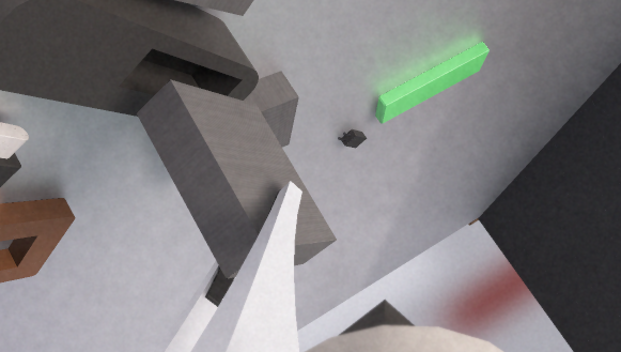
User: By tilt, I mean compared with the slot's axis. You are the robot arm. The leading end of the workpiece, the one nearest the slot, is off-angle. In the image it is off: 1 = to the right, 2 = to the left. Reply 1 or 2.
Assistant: 1
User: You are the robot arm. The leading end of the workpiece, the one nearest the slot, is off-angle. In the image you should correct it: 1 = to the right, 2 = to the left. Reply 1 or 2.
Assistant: 2
